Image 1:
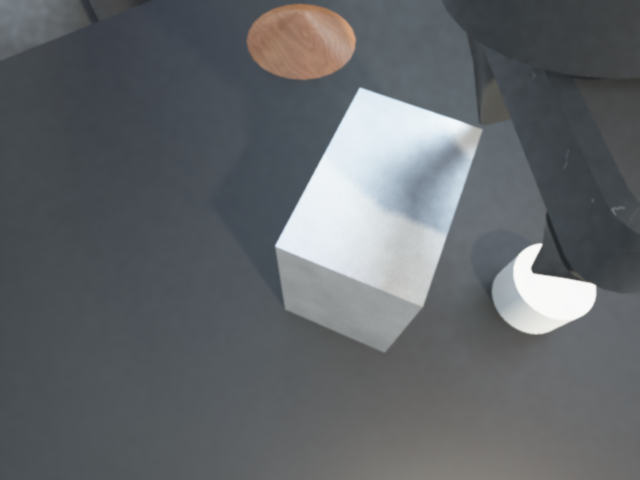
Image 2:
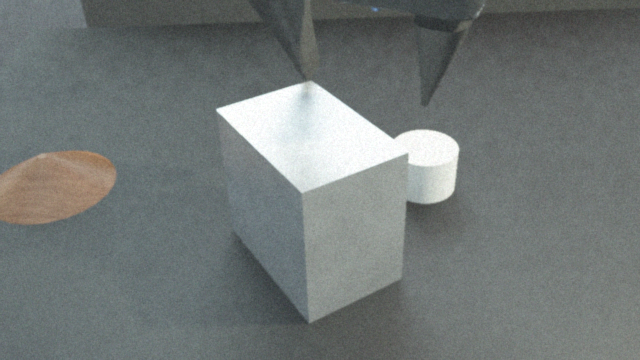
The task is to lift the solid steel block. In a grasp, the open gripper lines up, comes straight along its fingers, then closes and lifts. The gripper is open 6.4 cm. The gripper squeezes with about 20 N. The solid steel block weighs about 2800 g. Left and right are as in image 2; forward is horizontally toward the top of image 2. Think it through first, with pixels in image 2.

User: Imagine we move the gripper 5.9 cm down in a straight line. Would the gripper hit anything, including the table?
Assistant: Path of the gripper's tip: (368, 84) to (366, 177)
Height above the table: 7.8 cm to 1.9 cm
After 1.6 cm, a finger hits the solid steel block at (301, 83).
Answer: Yes
